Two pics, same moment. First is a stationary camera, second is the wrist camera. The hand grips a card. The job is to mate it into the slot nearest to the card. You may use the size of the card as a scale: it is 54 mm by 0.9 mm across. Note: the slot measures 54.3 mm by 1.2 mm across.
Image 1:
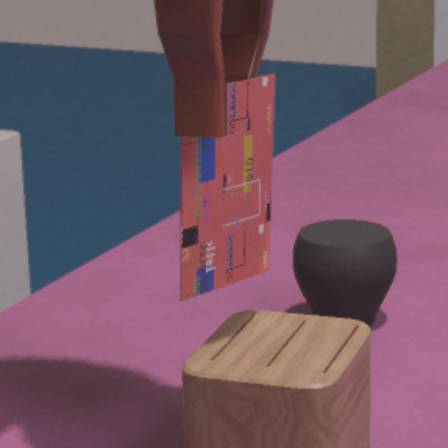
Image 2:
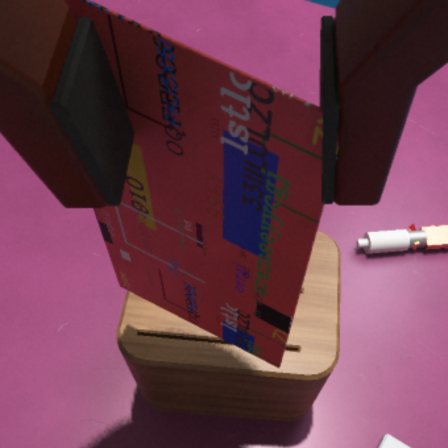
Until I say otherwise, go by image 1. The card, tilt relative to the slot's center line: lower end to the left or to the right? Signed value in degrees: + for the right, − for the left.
-2
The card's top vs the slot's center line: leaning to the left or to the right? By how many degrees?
2 deg right
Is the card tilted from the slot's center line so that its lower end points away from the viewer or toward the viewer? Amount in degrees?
1 deg away
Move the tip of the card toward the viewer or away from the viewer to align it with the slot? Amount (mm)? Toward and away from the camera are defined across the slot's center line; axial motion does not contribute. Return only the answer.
7 mm toward
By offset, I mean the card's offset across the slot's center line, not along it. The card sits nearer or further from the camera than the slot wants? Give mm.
Further, 7 mm.
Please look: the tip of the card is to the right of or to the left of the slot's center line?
left
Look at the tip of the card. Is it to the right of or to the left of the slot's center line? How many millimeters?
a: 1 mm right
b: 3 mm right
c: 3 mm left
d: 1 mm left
c
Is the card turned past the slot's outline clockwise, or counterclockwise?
clockwise
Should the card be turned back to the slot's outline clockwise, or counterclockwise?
counterclockwise
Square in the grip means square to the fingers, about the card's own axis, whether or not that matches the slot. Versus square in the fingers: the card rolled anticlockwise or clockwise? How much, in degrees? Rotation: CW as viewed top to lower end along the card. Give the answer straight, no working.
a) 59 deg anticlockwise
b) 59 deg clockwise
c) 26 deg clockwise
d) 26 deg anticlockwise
c
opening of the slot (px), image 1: [233, 336]
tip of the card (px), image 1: [225, 285]
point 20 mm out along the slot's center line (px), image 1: [232, 290]
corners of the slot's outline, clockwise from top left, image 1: [251, 314], [254, 315], [213, 358], [210, 358]
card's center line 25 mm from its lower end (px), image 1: [227, 228]
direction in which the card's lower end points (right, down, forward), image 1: [-0.03, 0.95, 0.31]
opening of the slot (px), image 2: [219, 340]
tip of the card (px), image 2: [199, 326]
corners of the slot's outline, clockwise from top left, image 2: [140, 331], [295, 347], [295, 350], [140, 334]
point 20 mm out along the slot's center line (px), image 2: [219, 314]
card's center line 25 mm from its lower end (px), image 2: [195, 279]
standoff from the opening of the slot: 20 mm
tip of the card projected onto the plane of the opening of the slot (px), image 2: [201, 351]
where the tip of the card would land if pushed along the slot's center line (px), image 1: [227, 330]
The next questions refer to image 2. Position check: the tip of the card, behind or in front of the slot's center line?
in front
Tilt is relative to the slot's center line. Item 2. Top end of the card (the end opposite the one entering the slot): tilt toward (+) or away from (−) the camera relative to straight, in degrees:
-2°
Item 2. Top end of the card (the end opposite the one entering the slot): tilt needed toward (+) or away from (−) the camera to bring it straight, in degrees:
2°
